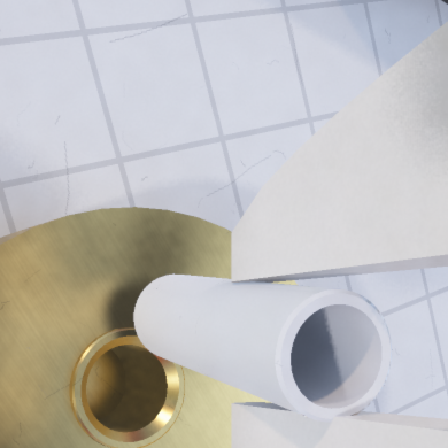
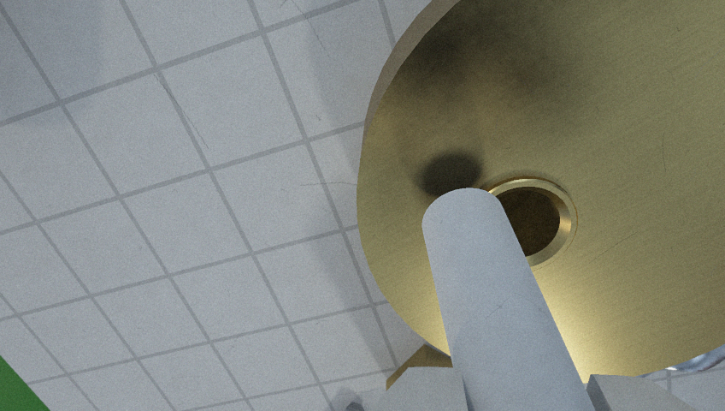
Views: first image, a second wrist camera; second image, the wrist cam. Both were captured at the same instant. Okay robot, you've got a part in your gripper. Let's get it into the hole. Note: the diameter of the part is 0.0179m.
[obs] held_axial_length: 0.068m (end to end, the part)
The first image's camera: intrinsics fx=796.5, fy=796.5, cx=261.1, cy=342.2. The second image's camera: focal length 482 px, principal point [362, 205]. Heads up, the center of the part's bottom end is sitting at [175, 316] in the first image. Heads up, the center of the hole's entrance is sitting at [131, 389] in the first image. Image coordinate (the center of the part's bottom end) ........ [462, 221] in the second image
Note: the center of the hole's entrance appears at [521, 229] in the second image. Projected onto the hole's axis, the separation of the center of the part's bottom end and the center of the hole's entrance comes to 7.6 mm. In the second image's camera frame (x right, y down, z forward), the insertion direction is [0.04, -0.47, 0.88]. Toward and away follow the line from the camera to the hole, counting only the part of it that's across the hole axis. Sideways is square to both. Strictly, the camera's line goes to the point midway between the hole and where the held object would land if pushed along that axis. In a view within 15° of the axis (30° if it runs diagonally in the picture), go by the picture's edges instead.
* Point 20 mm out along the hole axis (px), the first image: [175, 396]
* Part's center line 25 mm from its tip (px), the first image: [219, 327]
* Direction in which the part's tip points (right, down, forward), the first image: [-0.42, -0.11, 0.90]
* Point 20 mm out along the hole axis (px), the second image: [546, 281]
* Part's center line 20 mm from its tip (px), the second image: [485, 289]
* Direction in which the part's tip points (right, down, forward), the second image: [-0.05, -0.60, 0.80]
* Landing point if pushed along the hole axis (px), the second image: [458, 205]
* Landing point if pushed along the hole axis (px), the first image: [159, 317]
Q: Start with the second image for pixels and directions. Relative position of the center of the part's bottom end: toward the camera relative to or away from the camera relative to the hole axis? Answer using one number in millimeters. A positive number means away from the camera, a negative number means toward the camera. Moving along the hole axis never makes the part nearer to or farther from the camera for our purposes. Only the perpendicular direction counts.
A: -12.2
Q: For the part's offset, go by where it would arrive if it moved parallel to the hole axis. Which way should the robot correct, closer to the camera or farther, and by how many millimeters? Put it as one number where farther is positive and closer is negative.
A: +12.2 mm
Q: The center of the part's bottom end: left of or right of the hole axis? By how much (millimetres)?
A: 11.5 mm left
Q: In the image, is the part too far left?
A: Yes
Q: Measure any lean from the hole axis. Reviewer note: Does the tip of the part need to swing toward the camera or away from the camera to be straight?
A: The tip needs to swing 10° away from the camera.
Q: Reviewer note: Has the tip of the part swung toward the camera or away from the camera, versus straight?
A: The tip has swung 10° toward the camera.
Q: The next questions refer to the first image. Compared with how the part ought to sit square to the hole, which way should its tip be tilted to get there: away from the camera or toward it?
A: Toward it
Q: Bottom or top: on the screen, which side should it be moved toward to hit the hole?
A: bottom
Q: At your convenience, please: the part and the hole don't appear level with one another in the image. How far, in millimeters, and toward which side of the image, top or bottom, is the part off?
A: Toward the top, 15.9 mm
